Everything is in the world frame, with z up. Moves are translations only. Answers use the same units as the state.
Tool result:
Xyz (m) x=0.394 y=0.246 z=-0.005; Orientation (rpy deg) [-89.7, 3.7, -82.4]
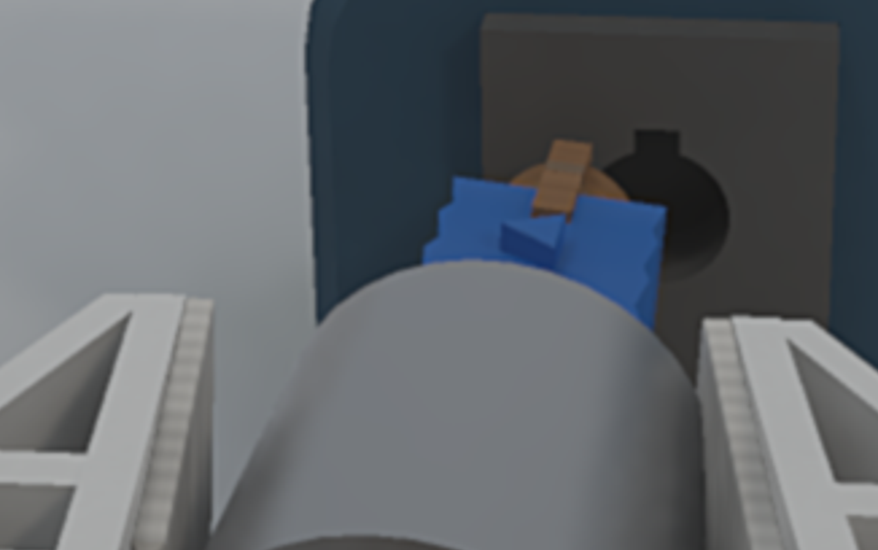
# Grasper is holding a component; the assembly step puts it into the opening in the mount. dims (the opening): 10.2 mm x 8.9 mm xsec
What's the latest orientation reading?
[-89.7, 3.7, -82.4]

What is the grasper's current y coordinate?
0.246 m
